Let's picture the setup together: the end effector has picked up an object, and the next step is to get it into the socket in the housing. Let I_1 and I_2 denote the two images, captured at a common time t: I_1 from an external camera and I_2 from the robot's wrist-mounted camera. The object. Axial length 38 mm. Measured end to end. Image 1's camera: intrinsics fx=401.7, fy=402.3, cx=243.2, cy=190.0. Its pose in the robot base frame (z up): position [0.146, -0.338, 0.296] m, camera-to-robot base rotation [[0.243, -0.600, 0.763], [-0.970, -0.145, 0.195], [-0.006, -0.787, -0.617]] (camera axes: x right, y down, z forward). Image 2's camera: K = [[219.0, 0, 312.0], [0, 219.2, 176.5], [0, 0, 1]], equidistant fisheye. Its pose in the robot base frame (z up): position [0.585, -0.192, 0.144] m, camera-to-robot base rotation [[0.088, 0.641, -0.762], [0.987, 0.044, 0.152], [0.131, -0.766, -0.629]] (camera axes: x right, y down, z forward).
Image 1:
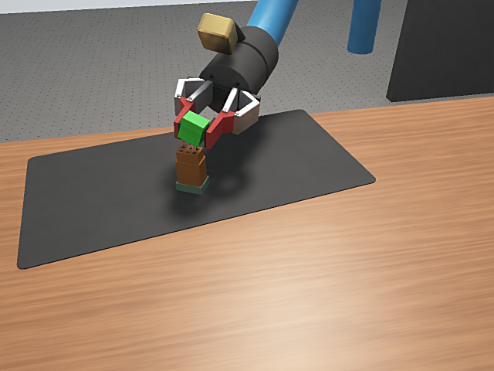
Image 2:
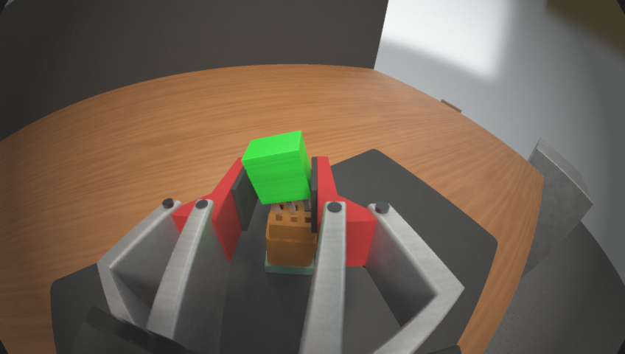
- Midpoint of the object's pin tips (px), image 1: x=188, y=146
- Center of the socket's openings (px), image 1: x=189, y=149
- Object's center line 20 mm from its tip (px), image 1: x=192, y=132
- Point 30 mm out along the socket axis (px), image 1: x=186, y=126
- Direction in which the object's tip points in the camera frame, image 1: [-0.30, 0.67, 0.68]
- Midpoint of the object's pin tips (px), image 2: x=294, y=205
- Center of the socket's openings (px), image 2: x=294, y=213
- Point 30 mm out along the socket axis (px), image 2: x=298, y=170
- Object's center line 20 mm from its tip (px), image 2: x=283, y=176
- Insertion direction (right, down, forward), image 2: [-0.13, 0.77, 0.63]
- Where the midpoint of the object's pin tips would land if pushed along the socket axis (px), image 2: x=293, y=211
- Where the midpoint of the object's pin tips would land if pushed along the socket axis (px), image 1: x=189, y=150
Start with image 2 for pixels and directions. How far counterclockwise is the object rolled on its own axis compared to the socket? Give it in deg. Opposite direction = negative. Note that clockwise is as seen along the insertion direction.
-3
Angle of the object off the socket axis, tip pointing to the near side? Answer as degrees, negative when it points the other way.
0
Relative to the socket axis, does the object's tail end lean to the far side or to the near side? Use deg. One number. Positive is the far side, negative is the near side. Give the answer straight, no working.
0
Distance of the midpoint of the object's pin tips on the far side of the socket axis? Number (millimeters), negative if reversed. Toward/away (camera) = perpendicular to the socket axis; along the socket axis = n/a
0.9
